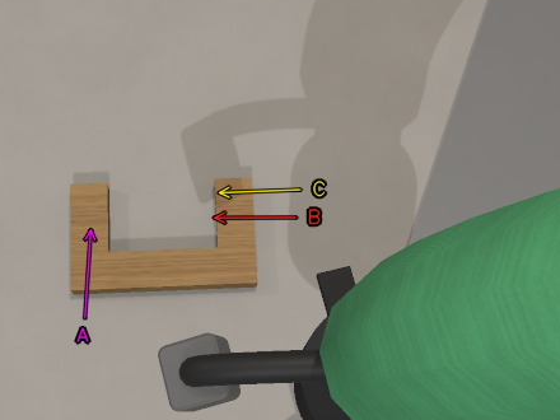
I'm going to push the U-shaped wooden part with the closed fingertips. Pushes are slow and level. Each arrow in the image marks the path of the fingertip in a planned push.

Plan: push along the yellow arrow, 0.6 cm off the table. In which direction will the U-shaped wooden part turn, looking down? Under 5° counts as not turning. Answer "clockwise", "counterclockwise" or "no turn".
counterclockwise
